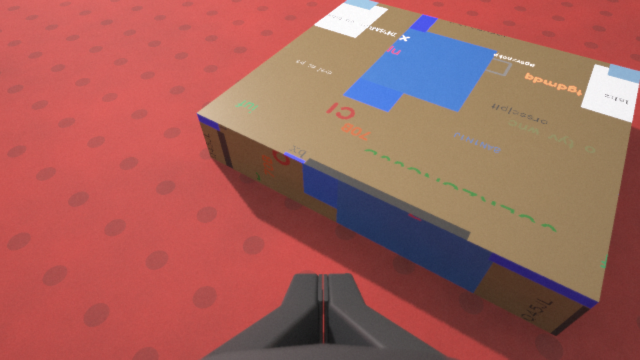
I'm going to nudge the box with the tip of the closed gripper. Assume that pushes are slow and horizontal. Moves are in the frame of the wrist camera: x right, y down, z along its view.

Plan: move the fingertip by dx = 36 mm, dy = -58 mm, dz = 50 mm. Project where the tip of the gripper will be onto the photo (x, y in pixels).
(410, 130)

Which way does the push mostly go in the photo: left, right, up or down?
up

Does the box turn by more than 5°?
No
